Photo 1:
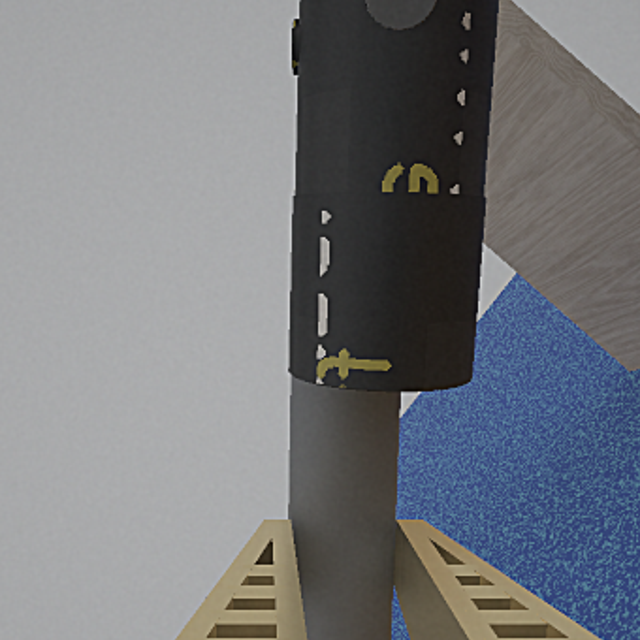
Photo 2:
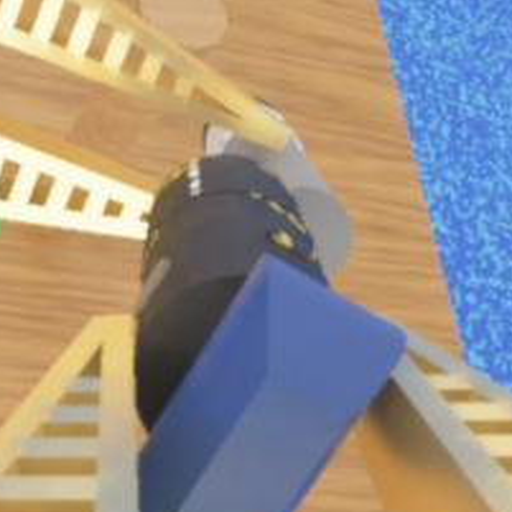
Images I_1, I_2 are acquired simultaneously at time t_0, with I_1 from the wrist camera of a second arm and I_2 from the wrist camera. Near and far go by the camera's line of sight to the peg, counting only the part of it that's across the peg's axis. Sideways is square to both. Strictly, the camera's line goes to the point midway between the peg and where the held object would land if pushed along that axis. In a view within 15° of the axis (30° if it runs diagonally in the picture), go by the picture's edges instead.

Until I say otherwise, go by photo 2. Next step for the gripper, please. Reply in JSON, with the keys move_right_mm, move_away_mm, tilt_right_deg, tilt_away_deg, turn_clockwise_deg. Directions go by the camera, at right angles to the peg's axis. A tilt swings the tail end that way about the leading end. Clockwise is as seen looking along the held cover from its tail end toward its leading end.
{"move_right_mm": 11.4, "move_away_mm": 7.3, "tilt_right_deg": 3, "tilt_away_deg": 3, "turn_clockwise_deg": 0}
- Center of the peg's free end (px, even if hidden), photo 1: [345, 371]
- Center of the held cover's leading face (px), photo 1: [378, 374]
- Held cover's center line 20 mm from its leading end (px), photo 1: [385, 234]
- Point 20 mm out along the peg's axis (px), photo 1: [349, 246]
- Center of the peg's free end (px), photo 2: [300, 237]
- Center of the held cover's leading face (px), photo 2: [223, 229]
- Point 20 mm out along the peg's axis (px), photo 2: [323, 278]
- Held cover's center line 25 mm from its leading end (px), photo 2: [230, 277]
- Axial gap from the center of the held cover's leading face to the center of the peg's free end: 1.0 mm
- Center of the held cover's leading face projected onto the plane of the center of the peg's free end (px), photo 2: [222, 227]
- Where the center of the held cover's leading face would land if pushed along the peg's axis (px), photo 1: [378, 381]
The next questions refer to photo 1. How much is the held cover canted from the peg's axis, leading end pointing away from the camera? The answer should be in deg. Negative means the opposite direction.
4
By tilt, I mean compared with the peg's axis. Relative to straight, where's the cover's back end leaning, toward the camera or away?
It's leaning toward the camera.
